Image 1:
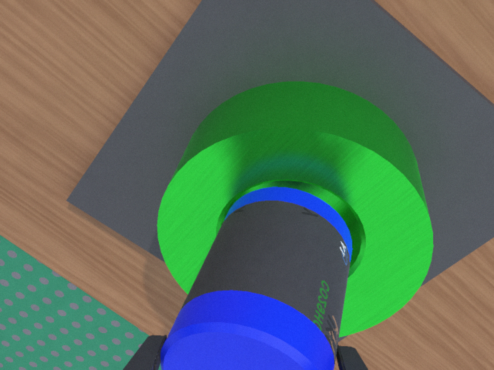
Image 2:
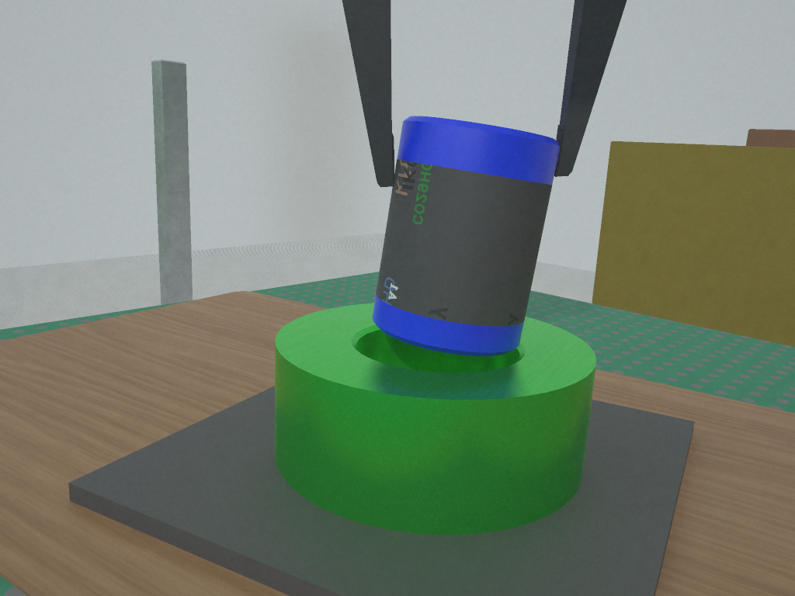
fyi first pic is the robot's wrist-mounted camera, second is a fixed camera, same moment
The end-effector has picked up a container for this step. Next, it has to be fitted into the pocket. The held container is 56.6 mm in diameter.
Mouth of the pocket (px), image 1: x=289, y=241
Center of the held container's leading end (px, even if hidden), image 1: x=287, y=238
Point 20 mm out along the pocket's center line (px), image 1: x=285, y=272
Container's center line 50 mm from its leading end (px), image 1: x=259, y=325
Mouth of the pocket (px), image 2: x=437, y=343
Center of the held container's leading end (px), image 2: x=444, y=333
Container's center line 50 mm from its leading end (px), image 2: x=468, y=203
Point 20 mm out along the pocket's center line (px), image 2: x=441, y=293
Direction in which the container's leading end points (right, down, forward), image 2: [-0.16, 0.97, 0.21]
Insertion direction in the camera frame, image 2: [-0.05, 0.97, 0.23]
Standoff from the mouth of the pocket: 6 mm
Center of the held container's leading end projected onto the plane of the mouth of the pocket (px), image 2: x=443, y=348
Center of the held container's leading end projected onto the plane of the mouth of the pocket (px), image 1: x=288, y=229
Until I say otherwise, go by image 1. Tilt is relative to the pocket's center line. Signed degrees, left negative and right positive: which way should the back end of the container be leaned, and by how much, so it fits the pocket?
+7°
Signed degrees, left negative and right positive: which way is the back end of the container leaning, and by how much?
-7°
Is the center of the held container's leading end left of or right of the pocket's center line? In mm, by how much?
Left, 1 mm
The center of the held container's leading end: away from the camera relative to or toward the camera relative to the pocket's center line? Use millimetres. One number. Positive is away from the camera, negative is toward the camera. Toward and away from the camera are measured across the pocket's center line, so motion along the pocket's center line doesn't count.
-7
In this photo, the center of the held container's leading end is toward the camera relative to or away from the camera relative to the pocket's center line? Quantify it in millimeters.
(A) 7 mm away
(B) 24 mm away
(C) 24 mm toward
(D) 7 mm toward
D
